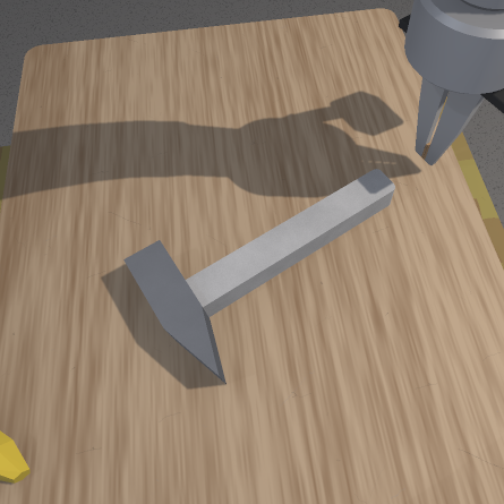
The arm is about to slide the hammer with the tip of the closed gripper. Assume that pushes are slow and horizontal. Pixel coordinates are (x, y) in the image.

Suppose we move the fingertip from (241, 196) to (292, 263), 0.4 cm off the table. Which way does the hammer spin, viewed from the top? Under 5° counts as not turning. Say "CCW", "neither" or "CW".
CW
